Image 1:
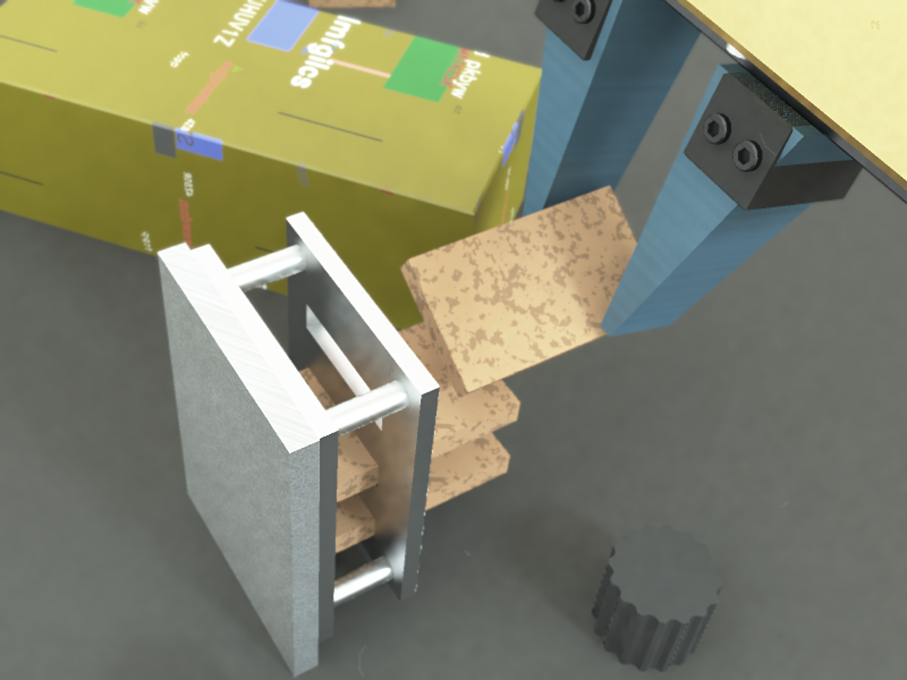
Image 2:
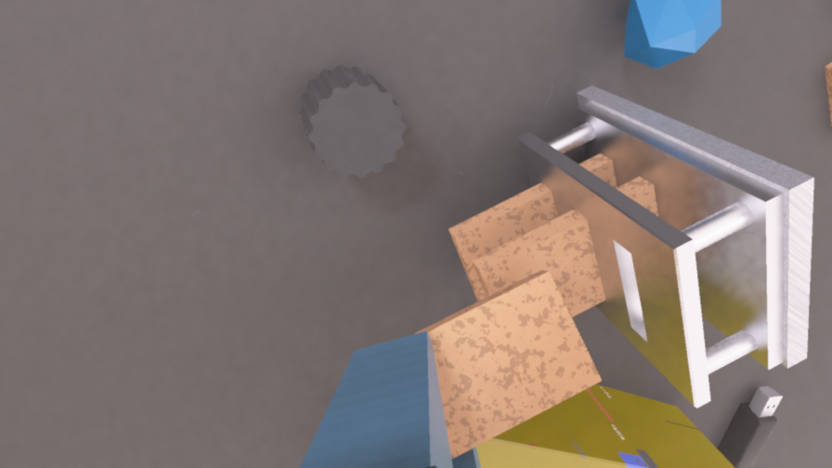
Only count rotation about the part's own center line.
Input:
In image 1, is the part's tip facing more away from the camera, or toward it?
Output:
toward

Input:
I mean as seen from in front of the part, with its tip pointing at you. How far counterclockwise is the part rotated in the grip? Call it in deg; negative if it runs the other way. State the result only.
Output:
-31
